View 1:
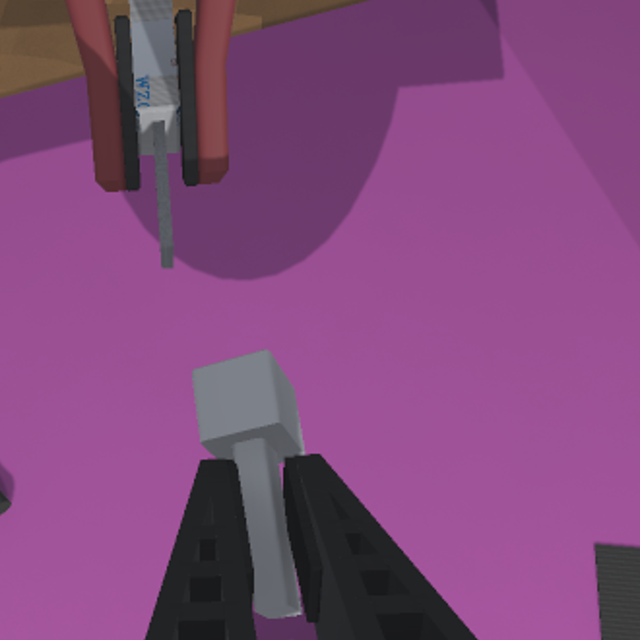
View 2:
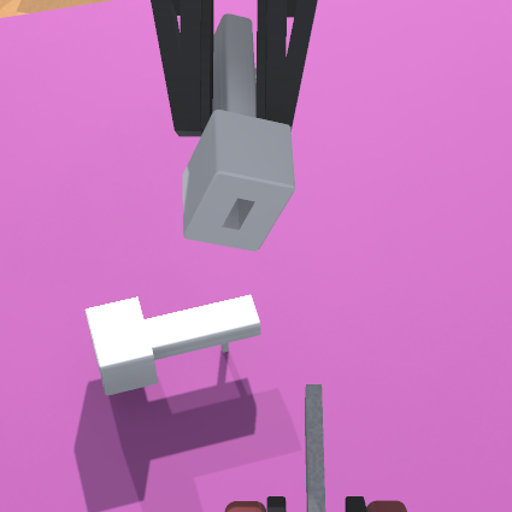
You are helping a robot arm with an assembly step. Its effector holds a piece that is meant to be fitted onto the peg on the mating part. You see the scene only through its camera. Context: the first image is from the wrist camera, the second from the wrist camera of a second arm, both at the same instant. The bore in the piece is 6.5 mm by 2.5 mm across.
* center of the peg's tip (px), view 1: [167, 258]
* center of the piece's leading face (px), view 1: [244, 379]
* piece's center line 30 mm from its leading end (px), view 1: [274, 582]
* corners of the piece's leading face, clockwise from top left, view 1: [189, 369], [268, 347], [295, 388], [223, 407]
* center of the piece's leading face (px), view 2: [238, 214]
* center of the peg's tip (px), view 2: [313, 396]
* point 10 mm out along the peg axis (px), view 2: [311, 331]
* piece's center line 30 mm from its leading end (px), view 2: [231, 55]
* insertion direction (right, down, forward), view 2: [0.01, 0.84, -0.54]
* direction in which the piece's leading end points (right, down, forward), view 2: [0.06, 0.84, -0.54]
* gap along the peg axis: 25 mm
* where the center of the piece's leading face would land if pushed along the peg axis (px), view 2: [236, 373]
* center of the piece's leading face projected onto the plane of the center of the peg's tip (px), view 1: [230, 231]

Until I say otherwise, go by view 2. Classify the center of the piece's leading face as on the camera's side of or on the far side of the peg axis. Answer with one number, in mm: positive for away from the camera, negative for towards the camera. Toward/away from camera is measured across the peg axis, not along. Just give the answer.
-6

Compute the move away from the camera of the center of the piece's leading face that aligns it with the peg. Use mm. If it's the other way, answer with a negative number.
6

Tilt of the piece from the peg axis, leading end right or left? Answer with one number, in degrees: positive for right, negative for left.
3

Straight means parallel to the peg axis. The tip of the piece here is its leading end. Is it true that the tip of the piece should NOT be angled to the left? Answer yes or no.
no

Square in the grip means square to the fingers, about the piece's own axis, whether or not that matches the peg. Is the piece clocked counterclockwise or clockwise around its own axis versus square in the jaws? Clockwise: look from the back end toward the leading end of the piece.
counterclockwise

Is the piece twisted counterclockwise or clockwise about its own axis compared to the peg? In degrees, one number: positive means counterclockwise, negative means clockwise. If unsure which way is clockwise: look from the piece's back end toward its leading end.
20

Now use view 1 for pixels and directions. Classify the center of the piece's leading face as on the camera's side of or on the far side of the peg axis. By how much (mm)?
camera's side, 5 mm

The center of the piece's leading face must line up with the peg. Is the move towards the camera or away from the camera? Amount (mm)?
away, 5 mm

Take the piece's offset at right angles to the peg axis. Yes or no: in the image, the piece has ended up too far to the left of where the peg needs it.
No

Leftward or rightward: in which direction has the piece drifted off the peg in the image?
Rightward
